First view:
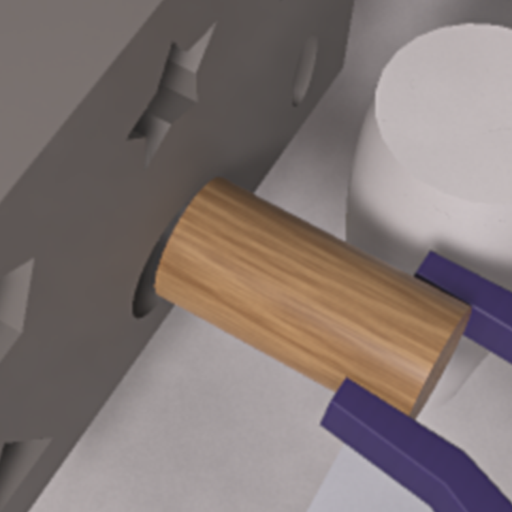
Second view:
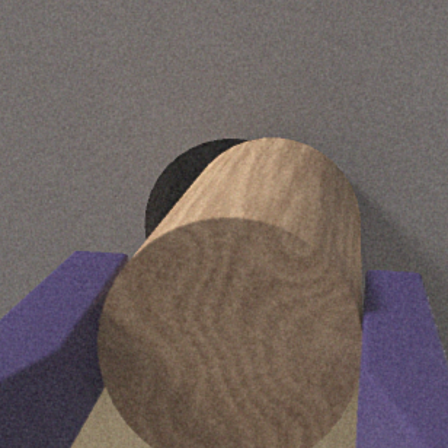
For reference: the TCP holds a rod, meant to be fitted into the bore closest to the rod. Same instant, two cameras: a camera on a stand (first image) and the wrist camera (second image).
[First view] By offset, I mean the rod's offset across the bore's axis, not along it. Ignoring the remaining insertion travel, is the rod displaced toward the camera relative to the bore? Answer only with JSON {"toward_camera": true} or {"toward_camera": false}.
{"toward_camera": false}
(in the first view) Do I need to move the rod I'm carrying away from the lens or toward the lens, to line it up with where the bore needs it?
I need to move it toward the lens.
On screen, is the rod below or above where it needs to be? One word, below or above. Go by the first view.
above
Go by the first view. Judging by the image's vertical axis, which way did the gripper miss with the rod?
Up
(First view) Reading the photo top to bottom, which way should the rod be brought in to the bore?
Toward the bottom
